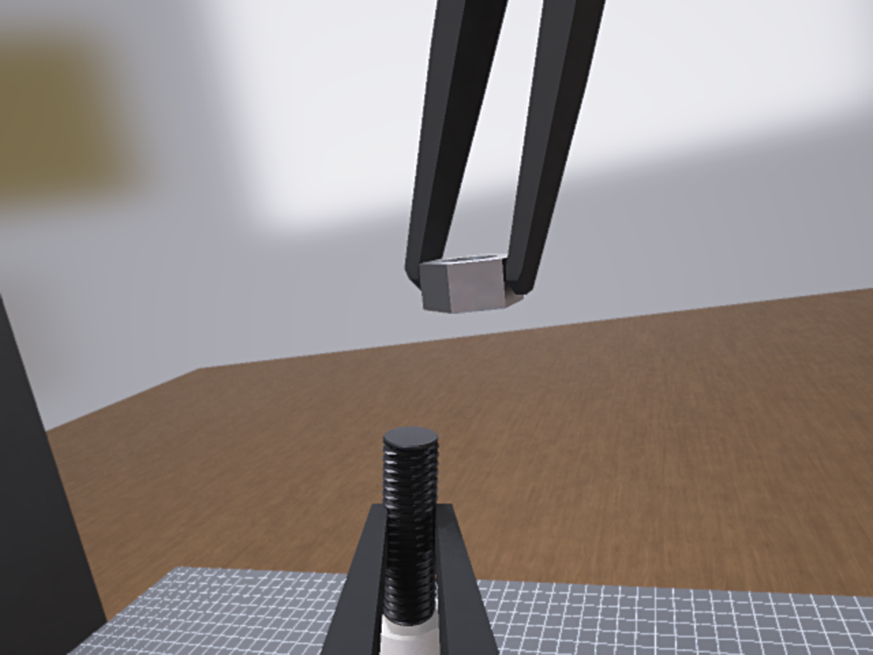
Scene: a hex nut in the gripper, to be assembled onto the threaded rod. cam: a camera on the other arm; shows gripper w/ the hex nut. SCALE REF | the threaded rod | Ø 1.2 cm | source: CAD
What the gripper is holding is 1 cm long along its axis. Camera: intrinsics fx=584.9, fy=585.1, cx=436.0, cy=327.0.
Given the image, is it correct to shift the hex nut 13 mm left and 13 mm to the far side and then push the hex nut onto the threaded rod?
Not yet. That move goes the wrong way. Swing the hex nut's rear end 6.9 degrees right, pivoting on its leading end. Shift the hex nut 13 mm left and 13 mm to the near side. Then push it straight on.

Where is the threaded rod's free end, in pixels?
[410, 435]

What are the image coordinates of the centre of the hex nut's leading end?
[473, 305]

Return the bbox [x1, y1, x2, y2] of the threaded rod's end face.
[383, 425, 438, 446]

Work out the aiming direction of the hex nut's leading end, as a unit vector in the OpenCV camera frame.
[0.10, 0.98, 0.18]

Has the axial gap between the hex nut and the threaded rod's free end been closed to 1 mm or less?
no

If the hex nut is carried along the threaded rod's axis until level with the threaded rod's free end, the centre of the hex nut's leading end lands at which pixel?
[470, 416]
